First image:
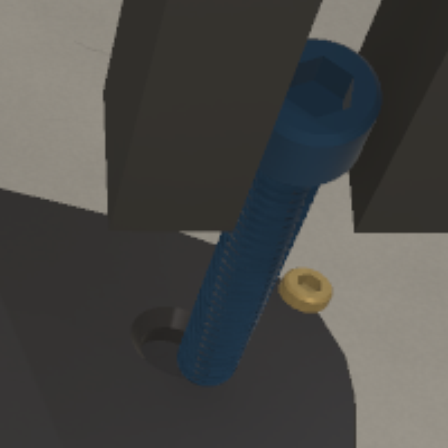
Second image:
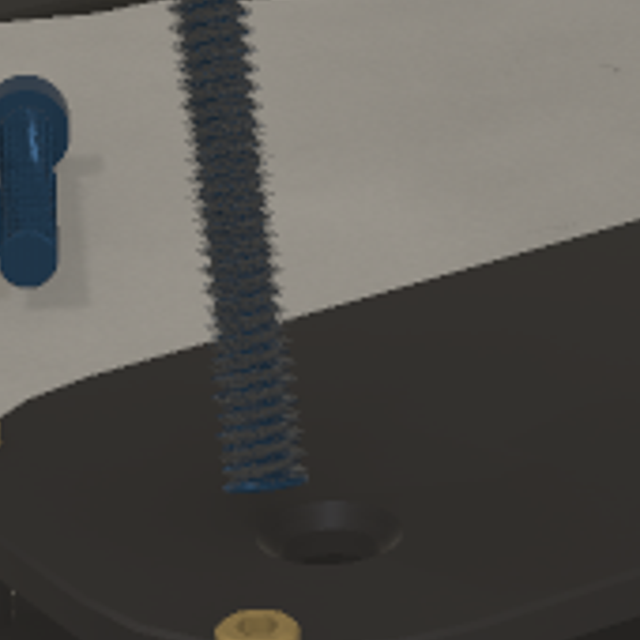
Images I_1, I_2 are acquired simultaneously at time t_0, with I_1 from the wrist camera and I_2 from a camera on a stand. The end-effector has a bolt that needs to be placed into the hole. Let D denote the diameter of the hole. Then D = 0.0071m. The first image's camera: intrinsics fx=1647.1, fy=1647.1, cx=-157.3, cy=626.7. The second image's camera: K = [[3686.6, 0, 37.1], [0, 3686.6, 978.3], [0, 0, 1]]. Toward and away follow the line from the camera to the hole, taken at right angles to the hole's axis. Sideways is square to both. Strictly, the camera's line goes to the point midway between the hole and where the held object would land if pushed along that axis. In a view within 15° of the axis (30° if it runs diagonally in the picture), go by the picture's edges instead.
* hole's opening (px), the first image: (179, 342)
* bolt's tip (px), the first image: (206, 360)
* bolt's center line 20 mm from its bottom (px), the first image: (252, 250)
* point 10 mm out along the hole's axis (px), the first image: (213, 265)
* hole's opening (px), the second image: (329, 532)
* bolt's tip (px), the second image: (266, 488)
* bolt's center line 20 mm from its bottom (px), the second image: (230, 187)
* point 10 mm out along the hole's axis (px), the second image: (323, 393)
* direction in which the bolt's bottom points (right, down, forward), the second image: [0.13, 0.97, 0.20]
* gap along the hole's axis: 2.3 mm
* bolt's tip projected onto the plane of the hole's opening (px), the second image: (267, 519)
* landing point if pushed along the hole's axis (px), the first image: (198, 377)

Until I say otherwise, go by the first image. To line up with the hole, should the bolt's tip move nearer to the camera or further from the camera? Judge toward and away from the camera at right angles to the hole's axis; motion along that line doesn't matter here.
further

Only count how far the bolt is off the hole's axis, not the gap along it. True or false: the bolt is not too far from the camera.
True

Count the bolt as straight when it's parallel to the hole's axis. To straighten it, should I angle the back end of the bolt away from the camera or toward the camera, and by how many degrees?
Away from the camera, 20.3 degrees

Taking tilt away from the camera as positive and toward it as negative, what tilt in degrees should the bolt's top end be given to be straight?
+20.3°

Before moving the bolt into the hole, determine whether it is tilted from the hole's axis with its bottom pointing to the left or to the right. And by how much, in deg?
1.7° right

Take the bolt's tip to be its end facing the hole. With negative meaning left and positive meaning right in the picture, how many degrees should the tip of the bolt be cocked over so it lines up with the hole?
-1.7°

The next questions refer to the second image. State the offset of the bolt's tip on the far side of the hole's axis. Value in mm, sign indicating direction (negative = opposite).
2.6

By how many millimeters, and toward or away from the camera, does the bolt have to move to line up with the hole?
2.6 mm toward the camera.
